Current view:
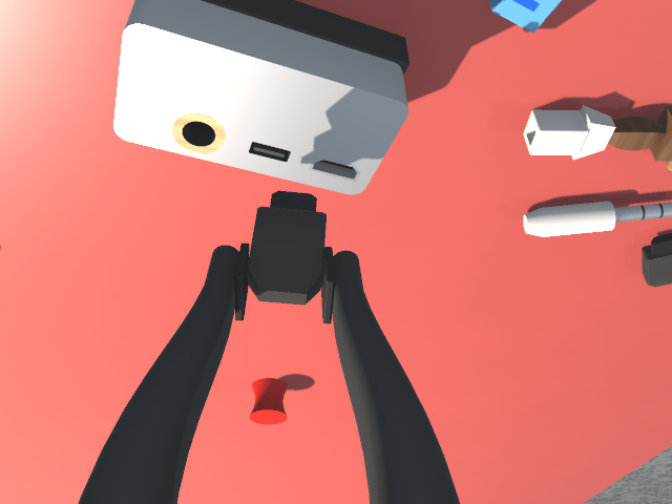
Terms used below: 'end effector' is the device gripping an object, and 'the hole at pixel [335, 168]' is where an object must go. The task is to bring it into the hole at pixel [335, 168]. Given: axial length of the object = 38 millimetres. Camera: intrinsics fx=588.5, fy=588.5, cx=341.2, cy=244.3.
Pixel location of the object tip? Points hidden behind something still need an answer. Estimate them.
(294, 196)

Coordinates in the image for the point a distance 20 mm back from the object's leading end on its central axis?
(288, 246)

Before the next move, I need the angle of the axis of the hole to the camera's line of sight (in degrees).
44

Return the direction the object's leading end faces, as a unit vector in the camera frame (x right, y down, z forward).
[0.03, -0.77, 0.63]

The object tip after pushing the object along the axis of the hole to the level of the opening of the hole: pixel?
(295, 171)

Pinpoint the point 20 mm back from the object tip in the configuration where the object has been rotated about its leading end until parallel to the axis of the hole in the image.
(292, 247)

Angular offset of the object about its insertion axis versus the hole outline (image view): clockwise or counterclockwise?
counterclockwise

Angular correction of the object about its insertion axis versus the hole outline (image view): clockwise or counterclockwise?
clockwise

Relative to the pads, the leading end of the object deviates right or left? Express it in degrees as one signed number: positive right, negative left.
3

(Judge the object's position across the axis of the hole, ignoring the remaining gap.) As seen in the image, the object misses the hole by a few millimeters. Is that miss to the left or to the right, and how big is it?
To the left, 13.1 mm

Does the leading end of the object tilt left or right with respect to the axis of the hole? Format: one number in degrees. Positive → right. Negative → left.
4

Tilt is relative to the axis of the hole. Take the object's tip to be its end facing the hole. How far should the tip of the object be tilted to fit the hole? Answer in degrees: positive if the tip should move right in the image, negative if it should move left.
-4°

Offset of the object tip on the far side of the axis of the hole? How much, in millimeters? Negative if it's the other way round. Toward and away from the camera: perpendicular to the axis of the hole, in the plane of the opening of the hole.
1.3

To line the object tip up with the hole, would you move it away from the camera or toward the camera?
toward
